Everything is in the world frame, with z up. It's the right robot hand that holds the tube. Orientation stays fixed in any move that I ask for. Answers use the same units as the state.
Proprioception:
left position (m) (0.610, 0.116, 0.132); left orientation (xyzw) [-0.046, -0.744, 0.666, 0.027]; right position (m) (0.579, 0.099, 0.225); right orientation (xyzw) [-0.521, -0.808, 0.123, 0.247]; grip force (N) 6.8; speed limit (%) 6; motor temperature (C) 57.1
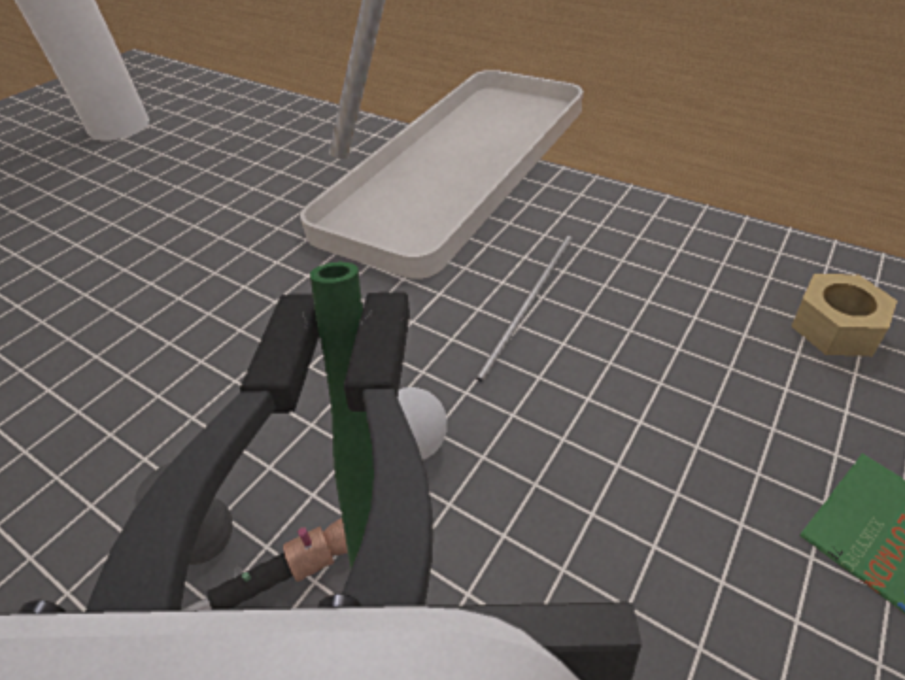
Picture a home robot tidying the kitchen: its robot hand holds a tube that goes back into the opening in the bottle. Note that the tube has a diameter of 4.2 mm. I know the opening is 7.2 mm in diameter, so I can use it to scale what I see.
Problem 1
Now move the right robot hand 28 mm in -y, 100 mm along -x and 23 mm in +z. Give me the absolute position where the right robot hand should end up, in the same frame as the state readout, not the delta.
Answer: (0.479, 0.071, 0.248)
